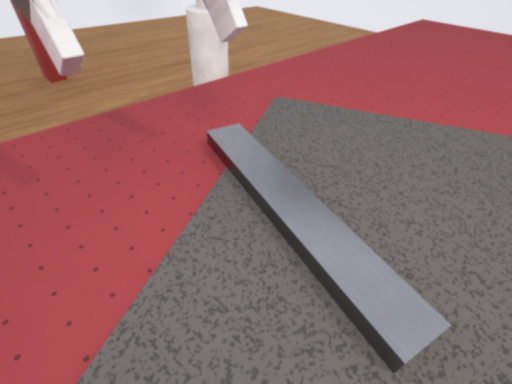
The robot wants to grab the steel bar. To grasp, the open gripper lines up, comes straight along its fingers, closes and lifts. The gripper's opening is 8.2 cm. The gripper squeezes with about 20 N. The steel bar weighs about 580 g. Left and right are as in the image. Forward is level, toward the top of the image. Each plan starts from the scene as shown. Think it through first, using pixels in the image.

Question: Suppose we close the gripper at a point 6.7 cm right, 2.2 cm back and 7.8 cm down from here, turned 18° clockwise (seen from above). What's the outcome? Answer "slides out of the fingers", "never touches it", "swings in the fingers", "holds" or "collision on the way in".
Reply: Open fingertips: (225, 213) and (336, 178)
Their height above the table: 1.2 cm
Way in: clear.
The fingers overlap it by 0.6 cm from their tips.
Width at the pads: 3.0 cm
Once gripped, the pads press on it about 5° from head-on.
Weight: about 580 g
Center of mass: (288, 204)
The pads can hold that.
Answer: holds

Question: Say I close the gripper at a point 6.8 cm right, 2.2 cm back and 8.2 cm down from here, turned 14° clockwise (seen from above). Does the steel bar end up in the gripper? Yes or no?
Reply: Open fingertips: (229, 222) and (333, 180)
Their height above the table: 0.9 cm
Way in: clear.
The fingers overlap it by 1.0 cm from their tips.
Width at the pads: 3.0 cm
Once gripped, the pads press on it head-on.
Weight: about 580 g
Center of mass: (288, 204)
The pads can hold that.
Answer: Yes

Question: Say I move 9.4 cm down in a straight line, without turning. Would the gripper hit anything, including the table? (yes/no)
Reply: Path of the gripper's tip: (167, 47) to (189, 188)
Height above the table: 9.1 cm to -0.4 cm
After 7.3 cm, a finger hits the steel bar at (231, 142).
Answer: yes
